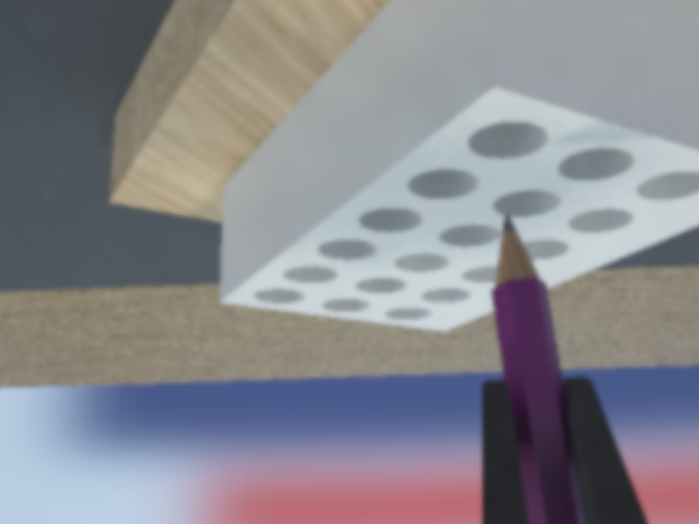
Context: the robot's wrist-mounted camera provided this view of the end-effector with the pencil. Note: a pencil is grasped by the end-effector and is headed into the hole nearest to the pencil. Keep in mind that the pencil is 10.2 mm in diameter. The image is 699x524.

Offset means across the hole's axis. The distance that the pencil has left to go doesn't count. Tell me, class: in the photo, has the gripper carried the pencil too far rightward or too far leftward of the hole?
It has carried it too far leftward.
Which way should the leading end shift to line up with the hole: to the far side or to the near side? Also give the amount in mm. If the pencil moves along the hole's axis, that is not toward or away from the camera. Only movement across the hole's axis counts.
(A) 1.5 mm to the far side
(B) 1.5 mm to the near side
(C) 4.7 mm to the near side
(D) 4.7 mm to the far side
C
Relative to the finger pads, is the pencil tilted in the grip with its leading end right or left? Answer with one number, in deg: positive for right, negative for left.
-5.4
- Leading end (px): [506, 216]
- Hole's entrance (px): [507, 141]
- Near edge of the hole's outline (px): [506, 121]
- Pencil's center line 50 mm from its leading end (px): [552, 494]
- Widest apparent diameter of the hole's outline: 81 px
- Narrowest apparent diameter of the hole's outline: 37 px
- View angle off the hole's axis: 63.1 degrees
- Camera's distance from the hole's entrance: 15.7 cm
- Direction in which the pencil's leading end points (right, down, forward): [-0.12, -0.96, 0.27]
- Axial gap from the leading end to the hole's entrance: 12.7 mm
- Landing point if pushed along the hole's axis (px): [502, 153]
